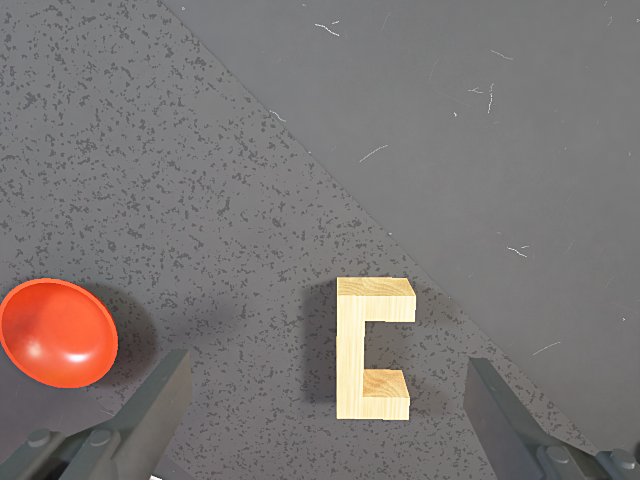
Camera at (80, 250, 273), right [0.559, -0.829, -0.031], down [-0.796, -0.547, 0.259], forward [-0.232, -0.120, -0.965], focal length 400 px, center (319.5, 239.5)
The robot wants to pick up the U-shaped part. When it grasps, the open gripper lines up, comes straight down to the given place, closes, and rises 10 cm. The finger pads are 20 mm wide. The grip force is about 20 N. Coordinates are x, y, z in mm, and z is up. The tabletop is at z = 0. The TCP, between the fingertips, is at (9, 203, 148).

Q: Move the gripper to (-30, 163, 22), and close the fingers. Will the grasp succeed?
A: Yes

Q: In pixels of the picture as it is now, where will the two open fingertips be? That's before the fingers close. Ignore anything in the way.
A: (275, 338) and (417, 342)
